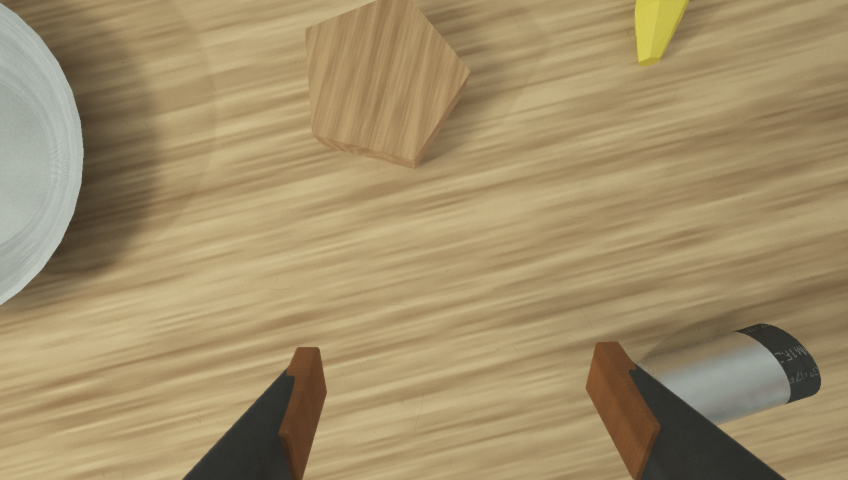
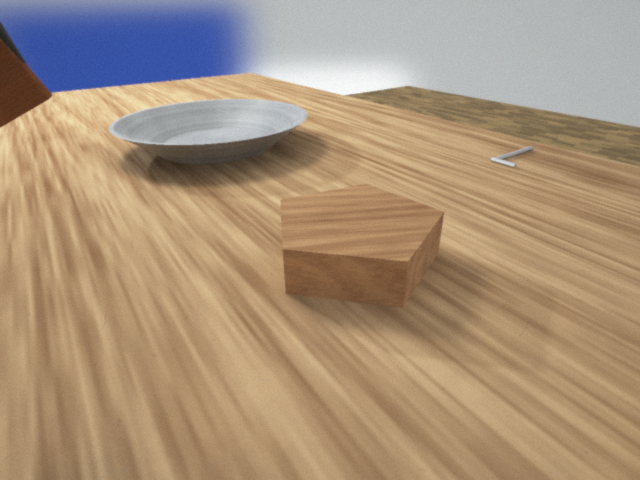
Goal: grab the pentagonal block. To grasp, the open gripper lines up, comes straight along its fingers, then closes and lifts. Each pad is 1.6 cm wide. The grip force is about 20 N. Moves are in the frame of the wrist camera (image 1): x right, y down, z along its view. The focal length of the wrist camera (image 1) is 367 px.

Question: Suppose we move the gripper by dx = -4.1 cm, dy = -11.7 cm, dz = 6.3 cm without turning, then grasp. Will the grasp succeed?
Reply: No

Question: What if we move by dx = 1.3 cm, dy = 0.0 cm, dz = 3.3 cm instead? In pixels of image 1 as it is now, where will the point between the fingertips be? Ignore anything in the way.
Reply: (481, 338)

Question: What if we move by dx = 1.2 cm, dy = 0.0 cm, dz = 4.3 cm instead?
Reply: (476, 332)

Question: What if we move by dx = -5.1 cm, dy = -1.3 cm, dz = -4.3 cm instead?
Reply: (198, 380)

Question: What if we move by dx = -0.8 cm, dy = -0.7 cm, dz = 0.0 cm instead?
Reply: (429, 344)

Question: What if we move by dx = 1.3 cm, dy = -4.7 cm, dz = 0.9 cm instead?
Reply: (494, 214)

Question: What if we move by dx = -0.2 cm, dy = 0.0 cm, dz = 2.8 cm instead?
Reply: (445, 342)

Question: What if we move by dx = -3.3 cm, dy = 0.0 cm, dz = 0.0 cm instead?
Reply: (348, 368)
